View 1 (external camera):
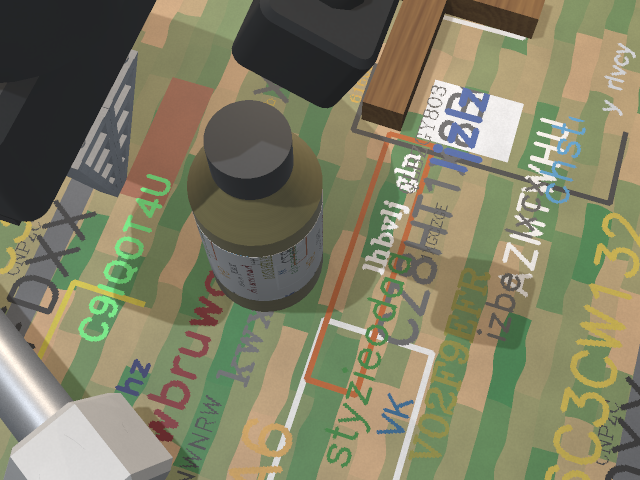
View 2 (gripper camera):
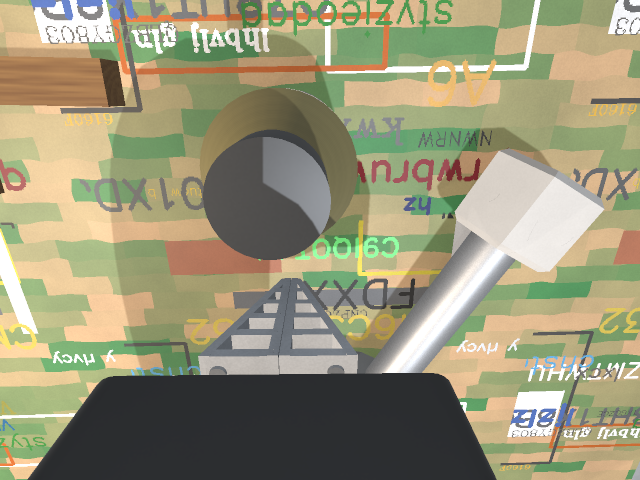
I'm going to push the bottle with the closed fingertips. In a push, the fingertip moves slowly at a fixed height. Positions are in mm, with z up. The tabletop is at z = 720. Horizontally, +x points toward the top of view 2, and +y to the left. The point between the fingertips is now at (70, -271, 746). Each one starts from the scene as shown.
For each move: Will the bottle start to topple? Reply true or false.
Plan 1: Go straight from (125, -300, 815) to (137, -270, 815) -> true
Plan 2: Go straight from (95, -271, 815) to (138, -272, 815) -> true
